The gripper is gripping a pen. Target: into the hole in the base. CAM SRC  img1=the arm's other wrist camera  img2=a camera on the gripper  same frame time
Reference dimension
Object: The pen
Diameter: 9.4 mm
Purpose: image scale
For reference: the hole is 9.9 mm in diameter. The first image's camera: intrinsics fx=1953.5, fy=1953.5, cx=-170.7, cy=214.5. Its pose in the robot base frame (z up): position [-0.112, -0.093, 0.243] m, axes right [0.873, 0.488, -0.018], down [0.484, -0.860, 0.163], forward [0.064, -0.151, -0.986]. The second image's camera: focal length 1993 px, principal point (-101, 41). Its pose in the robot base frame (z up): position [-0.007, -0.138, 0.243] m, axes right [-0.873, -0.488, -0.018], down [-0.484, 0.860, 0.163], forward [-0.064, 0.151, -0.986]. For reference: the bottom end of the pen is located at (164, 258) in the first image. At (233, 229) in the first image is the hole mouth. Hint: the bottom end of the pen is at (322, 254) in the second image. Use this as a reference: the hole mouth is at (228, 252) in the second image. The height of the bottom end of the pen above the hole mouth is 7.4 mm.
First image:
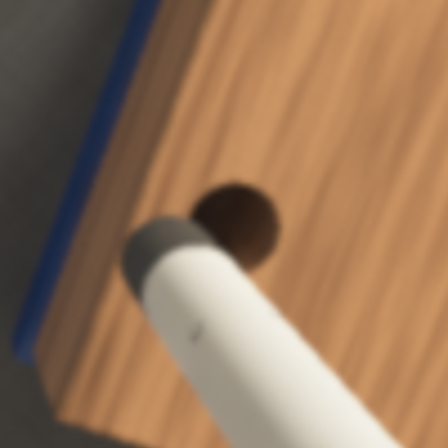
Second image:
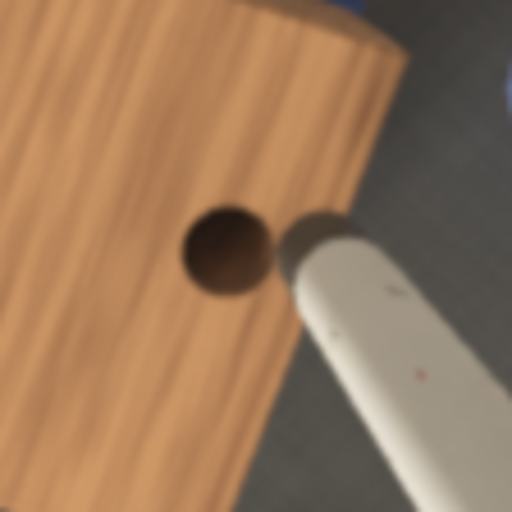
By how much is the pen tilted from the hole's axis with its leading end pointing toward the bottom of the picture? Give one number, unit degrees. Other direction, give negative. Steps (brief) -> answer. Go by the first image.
Leading end at (164, 258)
50 mm back along its center line: (286, 416)
If it were straight, that would be at (264, 381)
The difference has a component of 35.2 px toward the bottom of the picture
At about 12.83 px/mm, that's 35.2 / 12.83 = 2.7 mm
Its back end leans asin(2.7 / 50) = 3° that way, so its leading end points toward the top of the picture
Answer: -3
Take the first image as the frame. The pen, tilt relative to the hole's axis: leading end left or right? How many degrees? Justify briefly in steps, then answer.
Leading end at (164, 258)
50 mm back along its center line: (286, 416)
If it were straight, that would be at (264, 381)
The difference has a component of 23.2 px right
At about 13.25 px/mm, that's 23.2 / 13.25 = 1.8 mm
Its back end leans asin(1.8 / 50) = 2° that way, so its leading end points left
Answer: 2 degrees left
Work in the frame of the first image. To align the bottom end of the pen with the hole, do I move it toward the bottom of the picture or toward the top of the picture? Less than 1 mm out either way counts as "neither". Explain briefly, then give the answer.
Leading end at (164, 258), hole at (233, 229)
Gap along the axis ≈ 7.4 mm
Pushed straight in, it lands at (153, 245)
Its miss has a component of 17.0 px toward the bottom of the picture
Scale that way ≈ 9.43 px/mm
Offset = 17.0 / 9.43 = 1.8 mm
Answer: up
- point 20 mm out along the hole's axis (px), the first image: (273, 265)
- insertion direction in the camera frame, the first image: [0.02, -0.16, 0.99]
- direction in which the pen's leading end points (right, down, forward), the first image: [-0.02, -0.22, 0.98]
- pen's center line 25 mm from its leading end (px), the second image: (366, 316)
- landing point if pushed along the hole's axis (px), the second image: (308, 235)
